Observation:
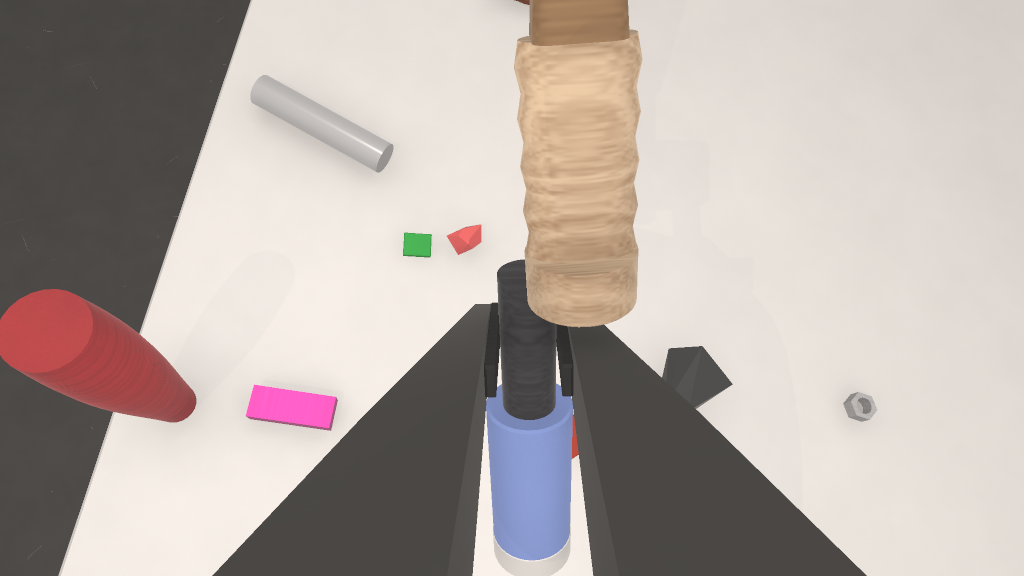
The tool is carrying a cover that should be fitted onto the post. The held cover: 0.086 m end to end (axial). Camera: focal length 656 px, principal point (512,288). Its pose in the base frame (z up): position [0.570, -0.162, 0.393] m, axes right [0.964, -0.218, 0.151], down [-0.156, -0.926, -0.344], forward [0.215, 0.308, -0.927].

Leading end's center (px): (581,298)
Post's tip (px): (526,273)
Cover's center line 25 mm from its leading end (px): (579,169)
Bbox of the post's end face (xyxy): [497, 259, 556, 287]
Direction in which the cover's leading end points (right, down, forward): [0.07, 0.86, 0.50]
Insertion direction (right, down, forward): [0.03, 0.87, 0.50]
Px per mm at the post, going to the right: 5.0
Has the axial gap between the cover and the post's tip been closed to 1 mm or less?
Yes
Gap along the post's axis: 0.001 m
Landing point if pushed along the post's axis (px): (581,300)
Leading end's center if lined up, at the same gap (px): (526,270)
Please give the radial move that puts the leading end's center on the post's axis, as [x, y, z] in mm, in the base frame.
[-6.7, 10.2, -8.8]
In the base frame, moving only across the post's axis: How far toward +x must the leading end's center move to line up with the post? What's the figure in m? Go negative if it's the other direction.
-0.007
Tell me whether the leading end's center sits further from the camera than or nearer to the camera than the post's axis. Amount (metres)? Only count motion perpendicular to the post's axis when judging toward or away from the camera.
Nearer, 0.011 m
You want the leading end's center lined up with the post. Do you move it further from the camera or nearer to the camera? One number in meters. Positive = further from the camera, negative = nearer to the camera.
0.011
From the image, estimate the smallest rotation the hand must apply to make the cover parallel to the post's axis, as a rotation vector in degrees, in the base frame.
[1, 2, -1]
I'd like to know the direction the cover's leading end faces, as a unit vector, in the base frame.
[0.04, -0.66, -0.75]
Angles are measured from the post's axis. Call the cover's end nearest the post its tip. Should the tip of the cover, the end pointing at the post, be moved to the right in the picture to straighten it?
No
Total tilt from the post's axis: 2°
